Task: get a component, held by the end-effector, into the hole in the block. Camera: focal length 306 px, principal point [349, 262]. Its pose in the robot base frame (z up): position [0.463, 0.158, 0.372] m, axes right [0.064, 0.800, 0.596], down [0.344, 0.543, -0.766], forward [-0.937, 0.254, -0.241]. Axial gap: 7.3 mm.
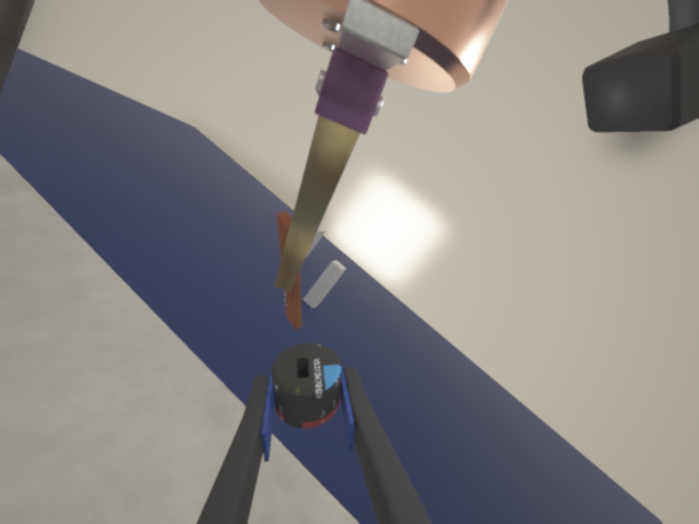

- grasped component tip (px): [293, 320]
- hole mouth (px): [302, 367]
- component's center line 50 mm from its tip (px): [289, 253]
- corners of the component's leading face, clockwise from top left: [285, 315], [292, 312], [302, 326], [294, 329]
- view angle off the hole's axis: 44°
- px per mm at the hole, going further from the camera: 1.6
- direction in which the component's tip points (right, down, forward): [-0.09, 0.72, 0.69]
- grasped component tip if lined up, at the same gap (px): [302, 356]
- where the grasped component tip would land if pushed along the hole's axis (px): [294, 331]
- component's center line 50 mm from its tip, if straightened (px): [289, 236]

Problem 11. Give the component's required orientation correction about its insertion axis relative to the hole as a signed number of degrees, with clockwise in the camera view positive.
27°

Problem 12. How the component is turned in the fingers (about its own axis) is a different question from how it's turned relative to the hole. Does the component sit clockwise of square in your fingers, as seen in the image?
No

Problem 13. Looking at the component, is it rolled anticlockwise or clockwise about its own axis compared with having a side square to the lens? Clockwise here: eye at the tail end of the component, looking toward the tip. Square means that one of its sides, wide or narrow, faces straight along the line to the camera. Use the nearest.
anticlockwise

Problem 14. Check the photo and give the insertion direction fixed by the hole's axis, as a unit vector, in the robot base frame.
[-0.12, 0.57, -0.81]

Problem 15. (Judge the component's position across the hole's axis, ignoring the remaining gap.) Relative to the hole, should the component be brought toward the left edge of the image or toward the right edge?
It should be brought toward the right edge.

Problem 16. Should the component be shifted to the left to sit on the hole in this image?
No

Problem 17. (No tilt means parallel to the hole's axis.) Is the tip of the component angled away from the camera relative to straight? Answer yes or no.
yes

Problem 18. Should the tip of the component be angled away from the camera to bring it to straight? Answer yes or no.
no

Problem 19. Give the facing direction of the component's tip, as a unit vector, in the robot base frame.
[-0.40, 0.50, -0.77]

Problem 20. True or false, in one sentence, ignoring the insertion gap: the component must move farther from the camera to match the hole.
False, it must not move farther from the camera.
